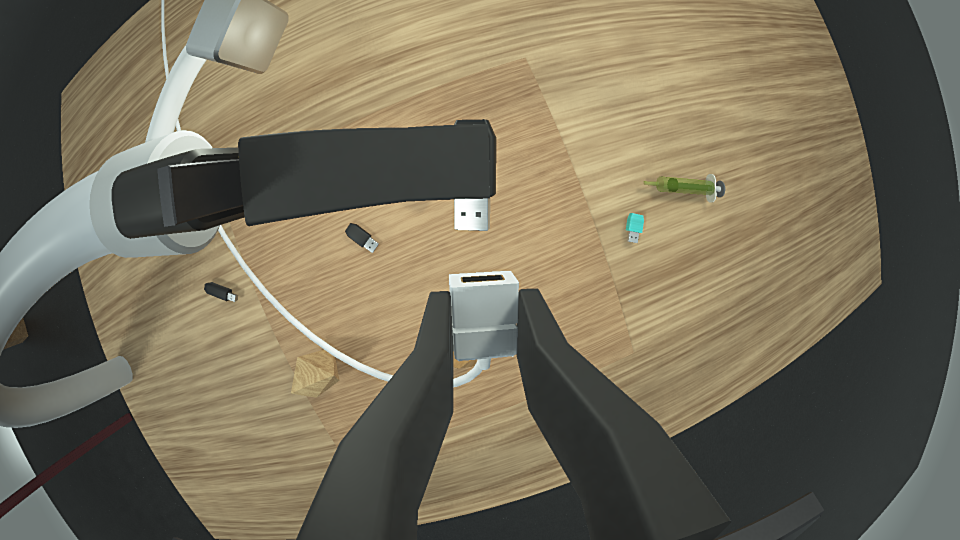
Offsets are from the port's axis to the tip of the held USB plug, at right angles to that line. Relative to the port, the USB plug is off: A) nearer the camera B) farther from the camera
B

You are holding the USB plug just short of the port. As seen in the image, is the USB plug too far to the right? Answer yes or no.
No
